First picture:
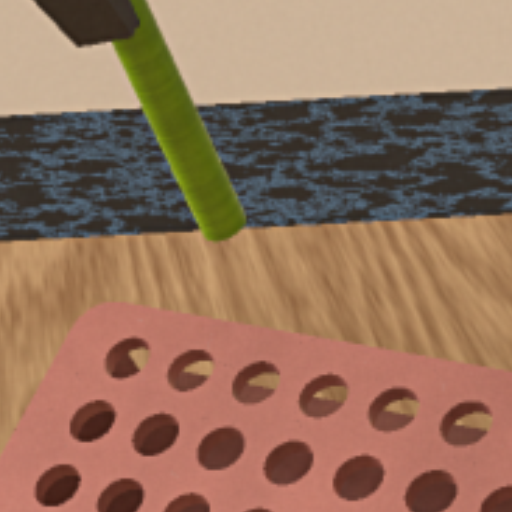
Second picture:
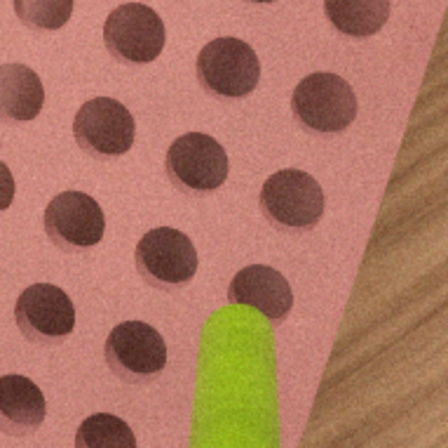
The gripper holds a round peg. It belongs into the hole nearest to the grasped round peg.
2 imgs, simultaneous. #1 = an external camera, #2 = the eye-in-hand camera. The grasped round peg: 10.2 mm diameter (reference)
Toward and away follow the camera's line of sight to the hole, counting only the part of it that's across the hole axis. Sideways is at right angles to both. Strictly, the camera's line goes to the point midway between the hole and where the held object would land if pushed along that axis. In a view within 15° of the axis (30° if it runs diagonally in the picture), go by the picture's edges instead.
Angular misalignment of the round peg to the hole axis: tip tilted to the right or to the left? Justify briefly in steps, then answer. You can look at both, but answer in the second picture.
Tip at [237, 341]
20 mm back along its center line: [235, 411]
If it were straight, that would be at [205, 412]
The difference has a component of 27.2 px to the right
At about 8.67 px/mm, that's 27.2 / 8.67 = 3.1 mm
Its tail end leans asin(3.1 / 20) = 9° that way, so its tip points to the left
So: left

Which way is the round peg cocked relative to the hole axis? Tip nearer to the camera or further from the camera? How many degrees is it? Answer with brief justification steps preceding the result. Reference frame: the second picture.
Tip at [237, 341]
20 mm back along its center line: [235, 411]
If it were straight, that would be at [205, 412]
The difference has a component of 13.9 px nearer to the camera
At about 8.21 px/mm, that's 13.9 / 8.21 = 1.7 mm
Its tail end leans asin(1.7 / 20) = 5° that way, so its tip points further from the camera
So: further, 5 deg

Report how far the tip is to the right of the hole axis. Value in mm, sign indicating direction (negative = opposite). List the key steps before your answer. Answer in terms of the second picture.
Tip at [237, 341], hole at [291, 201]
Gap along the axis ≈ 63.7 mm
Pushed straight in, it lands at [300, 202]
Its miss has a component of 7.8 px to the right
Scale that way ≈ 5.4 px/mm
Offset = 7.8 / 5.4 = 1.4 mm
So: 1.4
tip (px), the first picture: [224, 225]
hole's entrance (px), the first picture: [323, 395]
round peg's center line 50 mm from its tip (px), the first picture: [140, 45]
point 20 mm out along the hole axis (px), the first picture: [293, 346]
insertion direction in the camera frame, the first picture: [0.43, 0.48, 0.76]
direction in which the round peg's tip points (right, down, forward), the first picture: [0.40, 0.63, 0.67]
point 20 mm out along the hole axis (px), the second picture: [275, 236]
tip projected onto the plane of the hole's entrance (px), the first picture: [324, 390]

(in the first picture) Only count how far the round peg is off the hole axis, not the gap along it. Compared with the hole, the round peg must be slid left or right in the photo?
Left

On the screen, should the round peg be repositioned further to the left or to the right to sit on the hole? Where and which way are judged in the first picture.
It should be repositioned further to the left.
